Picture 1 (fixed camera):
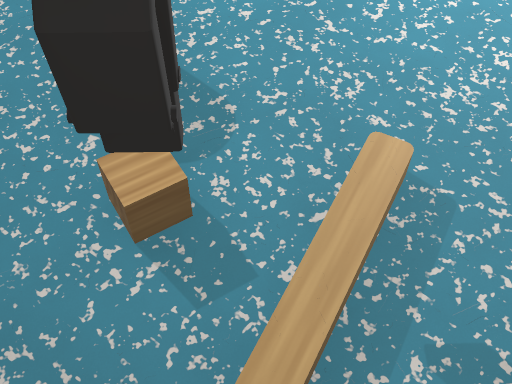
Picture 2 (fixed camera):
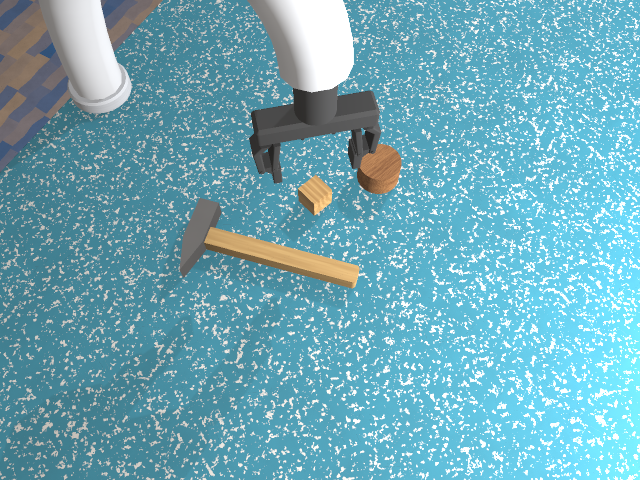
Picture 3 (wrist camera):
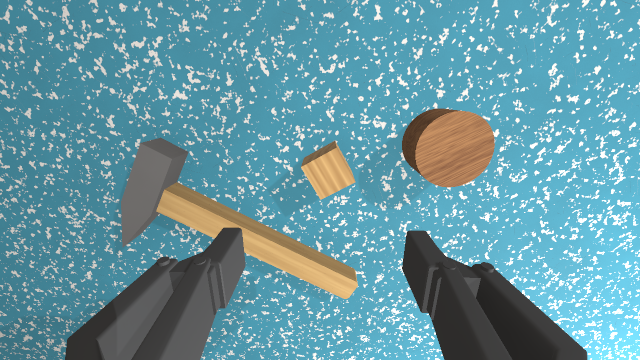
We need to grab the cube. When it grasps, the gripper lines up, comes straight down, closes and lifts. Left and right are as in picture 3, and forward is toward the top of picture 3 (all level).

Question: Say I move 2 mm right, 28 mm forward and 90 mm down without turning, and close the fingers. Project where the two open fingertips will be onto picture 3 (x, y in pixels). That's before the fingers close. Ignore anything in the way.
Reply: (275, 156) and (377, 157)

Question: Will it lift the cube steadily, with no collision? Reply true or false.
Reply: true
